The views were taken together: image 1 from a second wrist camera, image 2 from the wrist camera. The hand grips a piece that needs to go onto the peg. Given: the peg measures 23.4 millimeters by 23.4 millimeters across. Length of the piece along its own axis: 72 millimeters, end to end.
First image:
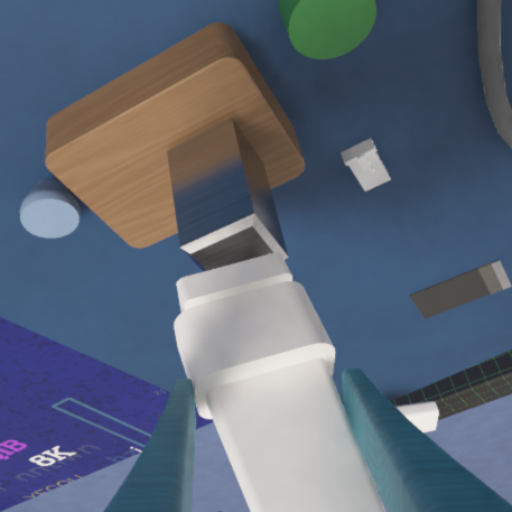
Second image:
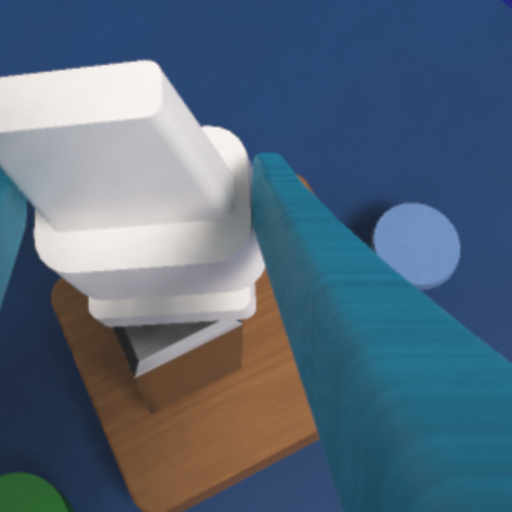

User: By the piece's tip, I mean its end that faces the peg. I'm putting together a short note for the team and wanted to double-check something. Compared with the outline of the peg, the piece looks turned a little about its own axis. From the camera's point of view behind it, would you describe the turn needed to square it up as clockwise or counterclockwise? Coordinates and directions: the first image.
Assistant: Counterclockwise

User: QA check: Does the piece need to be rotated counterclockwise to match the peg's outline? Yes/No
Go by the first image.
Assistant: Yes

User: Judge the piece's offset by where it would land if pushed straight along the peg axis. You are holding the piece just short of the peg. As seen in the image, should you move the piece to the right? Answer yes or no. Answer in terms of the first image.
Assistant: Yes

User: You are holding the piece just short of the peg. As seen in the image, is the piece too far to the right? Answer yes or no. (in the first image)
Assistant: No

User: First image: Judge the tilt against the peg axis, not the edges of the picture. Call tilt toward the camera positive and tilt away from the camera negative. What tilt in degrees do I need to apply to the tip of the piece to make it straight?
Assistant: +2.0°

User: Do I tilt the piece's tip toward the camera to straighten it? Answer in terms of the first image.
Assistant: Yes.

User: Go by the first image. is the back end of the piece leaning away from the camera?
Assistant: no

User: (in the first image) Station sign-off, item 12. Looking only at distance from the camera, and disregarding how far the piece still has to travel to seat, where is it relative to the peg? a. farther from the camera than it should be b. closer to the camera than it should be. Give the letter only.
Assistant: a

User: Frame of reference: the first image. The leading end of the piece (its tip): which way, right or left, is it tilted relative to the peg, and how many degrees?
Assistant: Left, 9.2°

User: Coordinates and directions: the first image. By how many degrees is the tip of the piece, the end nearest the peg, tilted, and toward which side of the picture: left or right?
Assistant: 9.2° to the left

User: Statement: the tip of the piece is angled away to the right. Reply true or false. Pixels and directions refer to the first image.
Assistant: false
